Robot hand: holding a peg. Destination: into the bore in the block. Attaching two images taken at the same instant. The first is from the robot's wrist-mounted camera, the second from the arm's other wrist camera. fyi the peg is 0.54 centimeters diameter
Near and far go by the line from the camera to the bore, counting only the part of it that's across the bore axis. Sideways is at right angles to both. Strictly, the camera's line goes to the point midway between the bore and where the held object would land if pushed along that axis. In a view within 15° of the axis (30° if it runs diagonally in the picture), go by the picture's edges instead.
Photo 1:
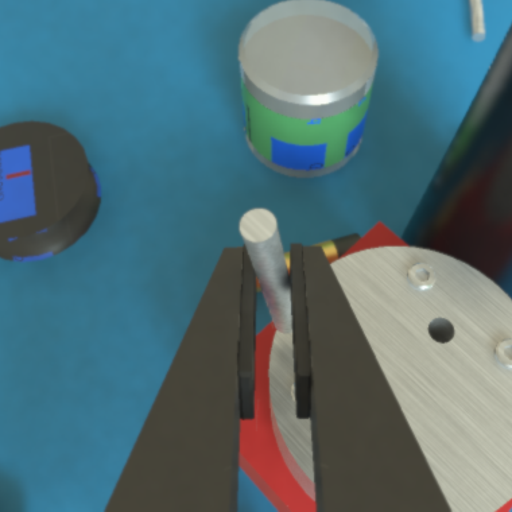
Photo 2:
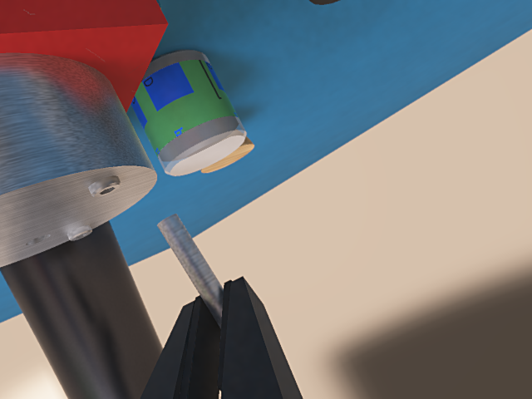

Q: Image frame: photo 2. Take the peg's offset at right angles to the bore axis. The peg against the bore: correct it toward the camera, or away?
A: away
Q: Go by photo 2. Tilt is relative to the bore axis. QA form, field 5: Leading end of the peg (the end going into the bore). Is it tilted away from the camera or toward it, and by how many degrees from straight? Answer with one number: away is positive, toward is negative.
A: 3.9°
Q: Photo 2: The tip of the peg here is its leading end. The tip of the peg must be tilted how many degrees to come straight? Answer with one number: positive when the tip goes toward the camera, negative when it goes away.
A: +3.9°
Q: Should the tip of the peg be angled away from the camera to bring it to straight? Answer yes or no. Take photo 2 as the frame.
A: no
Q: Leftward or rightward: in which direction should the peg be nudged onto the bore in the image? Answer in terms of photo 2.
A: Leftward
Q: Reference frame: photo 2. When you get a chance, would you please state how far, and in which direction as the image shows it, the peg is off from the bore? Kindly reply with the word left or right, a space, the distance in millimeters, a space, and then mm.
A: right 29.0 mm
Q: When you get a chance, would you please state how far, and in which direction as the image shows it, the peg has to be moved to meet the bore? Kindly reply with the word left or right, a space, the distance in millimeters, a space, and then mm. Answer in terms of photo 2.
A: left 29.0 mm
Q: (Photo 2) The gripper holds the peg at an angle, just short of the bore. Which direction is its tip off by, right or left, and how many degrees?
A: Left, 4.6 degrees
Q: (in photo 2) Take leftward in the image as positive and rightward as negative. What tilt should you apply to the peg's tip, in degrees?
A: -4.6°
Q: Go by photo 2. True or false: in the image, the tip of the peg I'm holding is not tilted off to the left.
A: False
